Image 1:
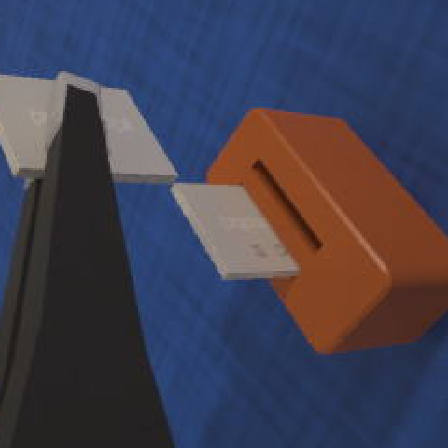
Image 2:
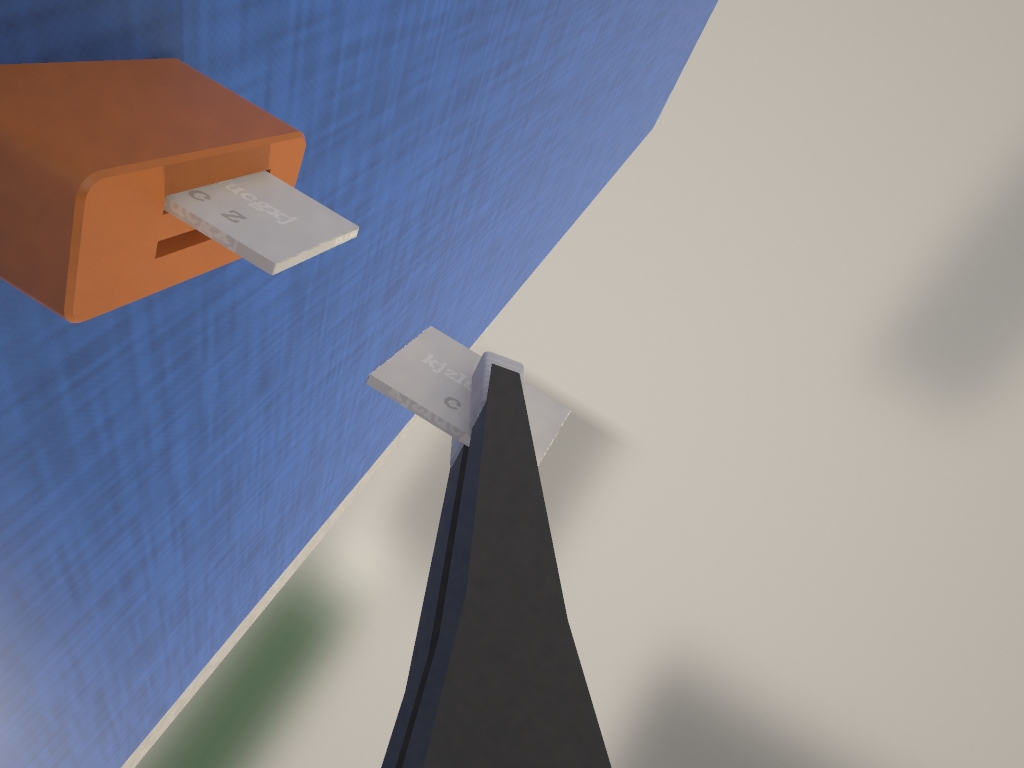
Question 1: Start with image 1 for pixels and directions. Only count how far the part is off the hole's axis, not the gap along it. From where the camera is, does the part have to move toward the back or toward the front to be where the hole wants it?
front

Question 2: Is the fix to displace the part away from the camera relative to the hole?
No

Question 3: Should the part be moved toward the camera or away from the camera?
toward the camera

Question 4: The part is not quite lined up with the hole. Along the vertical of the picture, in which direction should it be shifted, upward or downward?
Downward
